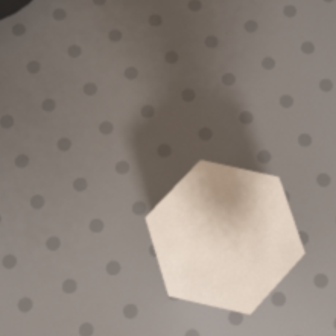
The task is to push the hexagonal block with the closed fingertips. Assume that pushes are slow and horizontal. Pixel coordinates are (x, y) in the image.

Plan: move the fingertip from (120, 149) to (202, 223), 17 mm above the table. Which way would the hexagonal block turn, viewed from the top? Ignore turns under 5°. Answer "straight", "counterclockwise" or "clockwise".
straight
